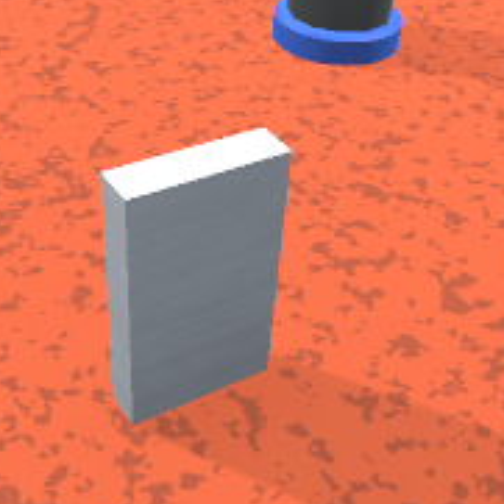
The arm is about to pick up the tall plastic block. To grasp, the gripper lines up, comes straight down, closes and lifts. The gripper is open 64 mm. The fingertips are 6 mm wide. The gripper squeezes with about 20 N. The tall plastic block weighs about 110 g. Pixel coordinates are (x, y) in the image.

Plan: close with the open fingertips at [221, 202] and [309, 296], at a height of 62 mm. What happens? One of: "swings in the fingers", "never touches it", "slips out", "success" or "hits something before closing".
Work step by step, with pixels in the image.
Way in: clear.
The fingers overlap it by 45 mm from their tips.
Width at the pads: 17 mm
Once gripped, the pads press on it head-on.
Weight: about 110 g
Center of mass: [194, 283], 30 mm horizontally from the middle of where it's gripped
The pads can hold that.
Answer: success
